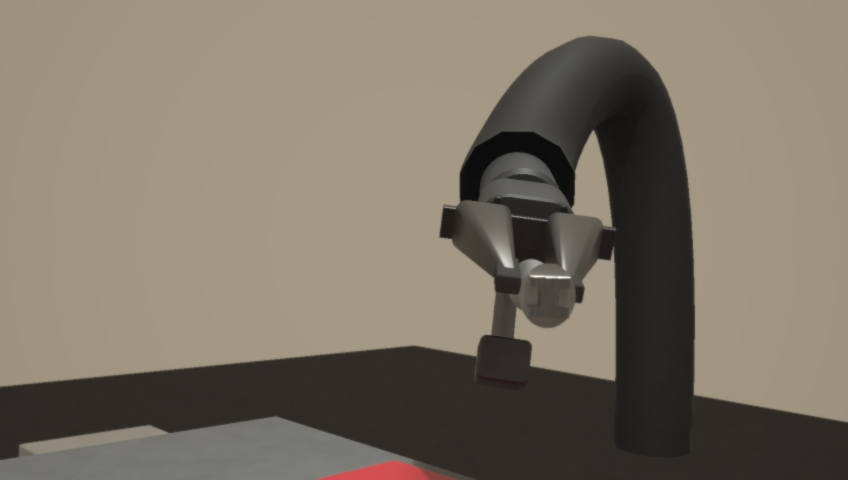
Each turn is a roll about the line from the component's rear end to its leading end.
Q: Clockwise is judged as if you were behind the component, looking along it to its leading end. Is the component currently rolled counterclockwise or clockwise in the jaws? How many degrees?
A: clockwise, 5.4 deg
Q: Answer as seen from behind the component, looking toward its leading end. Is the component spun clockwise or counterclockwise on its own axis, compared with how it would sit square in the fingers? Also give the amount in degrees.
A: clockwise, 5.4 deg
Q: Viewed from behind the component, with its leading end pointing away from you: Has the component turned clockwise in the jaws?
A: yes
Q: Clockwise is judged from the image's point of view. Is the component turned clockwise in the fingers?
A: no
